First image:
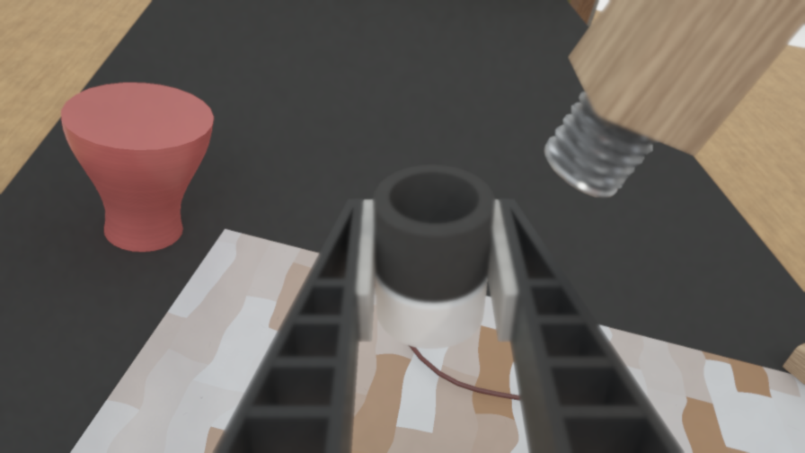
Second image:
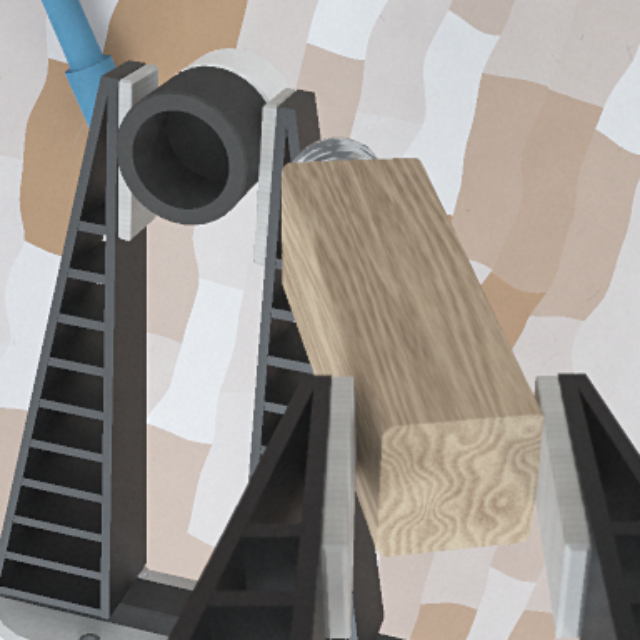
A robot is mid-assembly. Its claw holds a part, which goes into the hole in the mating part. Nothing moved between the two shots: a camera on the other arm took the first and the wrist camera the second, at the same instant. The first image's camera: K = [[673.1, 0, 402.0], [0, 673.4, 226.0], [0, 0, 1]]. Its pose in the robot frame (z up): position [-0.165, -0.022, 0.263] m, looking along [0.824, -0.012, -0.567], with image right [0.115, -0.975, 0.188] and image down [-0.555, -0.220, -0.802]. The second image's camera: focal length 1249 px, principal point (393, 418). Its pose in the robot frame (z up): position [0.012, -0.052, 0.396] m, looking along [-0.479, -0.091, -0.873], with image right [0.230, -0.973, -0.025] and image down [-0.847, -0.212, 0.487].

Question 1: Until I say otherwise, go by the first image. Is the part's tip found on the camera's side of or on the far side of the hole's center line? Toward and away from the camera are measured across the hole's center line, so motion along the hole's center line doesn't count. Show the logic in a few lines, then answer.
The first image: leading end at (579, 170), hole at (434, 196)
The second image: leading end at (333, 182), hole at (180, 160)
Let g be the gap along the axis, d the offset away from the first image's camera, and s the offset to the right in the first image
s ≈ 25.9 mm
In the first image it looks 5.8 mm out along the axis: 0.82 g + 0.57 d - 0.07 s = 5.8
In the second image it looks -15.8 mm out along the axis: 0.48 g - 0.74 d - 0.47 s = -15.8
Solving: g = 4.1 mm, d = 7.5 mm
=> far side

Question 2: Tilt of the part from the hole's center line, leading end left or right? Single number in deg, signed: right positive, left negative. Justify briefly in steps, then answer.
Leading end at (579, 170)
30 mm back along its center line: (686, 30)
If it were straight, that would be at (609, 10)
The difference has a component of 82.2 px right
At about 6.54 px/mm, that's 82.2 / 6.54 = 12.6 mm
Its tail end leans asin(12.6 / 30) = 25° that way, so its leading end points left
=> -25

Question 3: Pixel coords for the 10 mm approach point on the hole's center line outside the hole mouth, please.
(435, 150)

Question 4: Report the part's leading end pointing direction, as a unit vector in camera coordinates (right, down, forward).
[-0.42, 0.70, 0.58]

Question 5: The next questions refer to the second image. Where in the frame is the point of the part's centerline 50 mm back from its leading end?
(401, 346)

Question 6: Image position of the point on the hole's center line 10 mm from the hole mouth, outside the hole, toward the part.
(157, 180)

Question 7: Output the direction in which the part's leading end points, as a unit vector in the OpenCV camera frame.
[-0.21, -0.56, 0.80]

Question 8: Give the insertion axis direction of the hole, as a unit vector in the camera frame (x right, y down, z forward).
[0.21, -0.49, 0.84]

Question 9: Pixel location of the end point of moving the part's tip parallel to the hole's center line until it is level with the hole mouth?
(340, 173)

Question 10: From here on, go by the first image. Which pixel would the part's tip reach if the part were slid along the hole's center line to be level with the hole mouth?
(575, 188)
